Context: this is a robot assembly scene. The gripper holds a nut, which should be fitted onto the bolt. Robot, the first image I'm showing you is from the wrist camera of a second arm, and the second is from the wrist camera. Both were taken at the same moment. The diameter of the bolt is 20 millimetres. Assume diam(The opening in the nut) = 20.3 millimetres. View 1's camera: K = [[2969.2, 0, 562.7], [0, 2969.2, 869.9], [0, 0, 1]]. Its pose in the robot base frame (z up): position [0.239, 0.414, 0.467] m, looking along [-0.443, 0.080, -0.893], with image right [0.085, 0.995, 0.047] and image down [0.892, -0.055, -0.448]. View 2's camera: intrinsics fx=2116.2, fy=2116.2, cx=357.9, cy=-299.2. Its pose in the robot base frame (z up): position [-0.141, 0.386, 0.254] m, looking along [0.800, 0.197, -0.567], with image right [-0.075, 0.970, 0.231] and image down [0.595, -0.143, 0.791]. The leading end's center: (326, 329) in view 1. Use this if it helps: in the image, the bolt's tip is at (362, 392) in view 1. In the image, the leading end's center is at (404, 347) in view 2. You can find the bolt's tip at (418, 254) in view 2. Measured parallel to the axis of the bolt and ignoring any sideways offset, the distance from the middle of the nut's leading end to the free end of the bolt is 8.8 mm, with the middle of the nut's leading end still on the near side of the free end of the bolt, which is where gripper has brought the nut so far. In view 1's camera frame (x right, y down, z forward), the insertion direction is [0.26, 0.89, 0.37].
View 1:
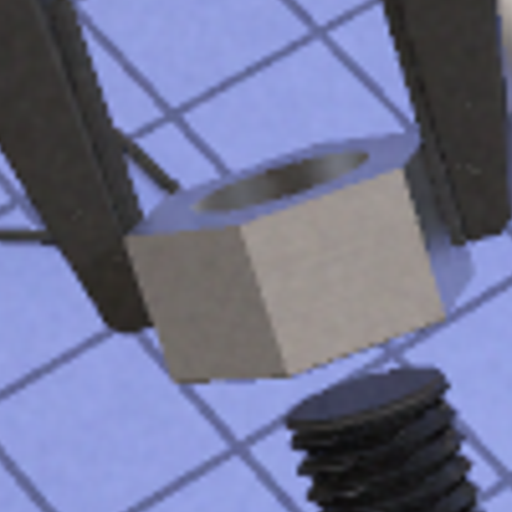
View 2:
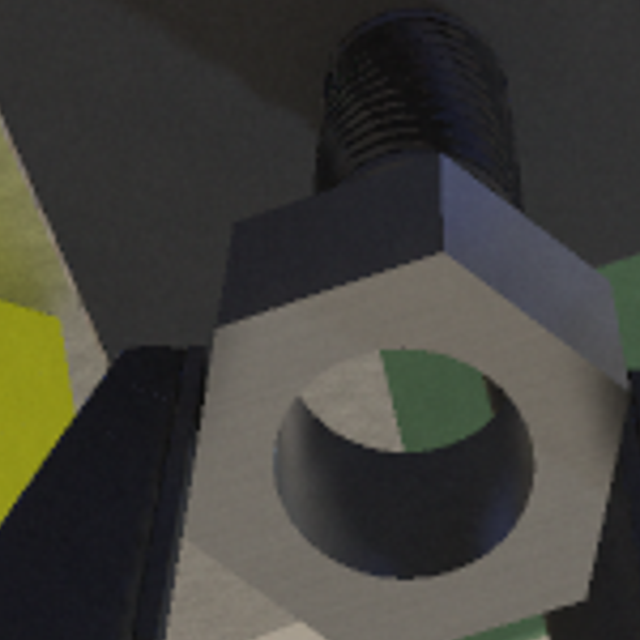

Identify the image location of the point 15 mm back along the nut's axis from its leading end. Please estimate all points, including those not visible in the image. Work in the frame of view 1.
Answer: (286, 199)
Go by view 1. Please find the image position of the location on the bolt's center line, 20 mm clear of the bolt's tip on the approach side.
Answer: (311, 222)
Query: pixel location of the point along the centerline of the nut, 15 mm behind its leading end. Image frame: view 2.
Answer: (403, 450)
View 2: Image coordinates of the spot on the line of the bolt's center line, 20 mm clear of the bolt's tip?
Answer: (420, 371)
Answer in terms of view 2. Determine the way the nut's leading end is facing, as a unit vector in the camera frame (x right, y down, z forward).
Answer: [0.02, -0.24, 0.97]
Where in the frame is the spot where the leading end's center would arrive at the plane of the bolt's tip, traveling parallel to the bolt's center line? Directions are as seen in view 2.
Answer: (404, 297)
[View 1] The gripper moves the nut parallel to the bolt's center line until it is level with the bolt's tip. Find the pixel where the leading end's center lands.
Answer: (349, 404)
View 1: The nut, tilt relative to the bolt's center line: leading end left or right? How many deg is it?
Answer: Right, 1 deg
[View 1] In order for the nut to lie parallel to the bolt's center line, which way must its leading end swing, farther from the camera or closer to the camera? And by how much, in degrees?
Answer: Closer, 2 deg
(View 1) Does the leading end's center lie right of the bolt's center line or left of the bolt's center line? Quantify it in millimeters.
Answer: Left, 1.8 mm
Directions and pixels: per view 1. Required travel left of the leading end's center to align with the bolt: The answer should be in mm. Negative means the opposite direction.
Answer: -1.8
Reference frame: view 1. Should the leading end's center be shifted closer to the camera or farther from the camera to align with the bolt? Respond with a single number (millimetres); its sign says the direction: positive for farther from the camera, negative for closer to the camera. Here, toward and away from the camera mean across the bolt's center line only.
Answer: 3.9
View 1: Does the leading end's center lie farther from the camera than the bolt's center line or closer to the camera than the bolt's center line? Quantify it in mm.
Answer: Closer, 3.9 mm
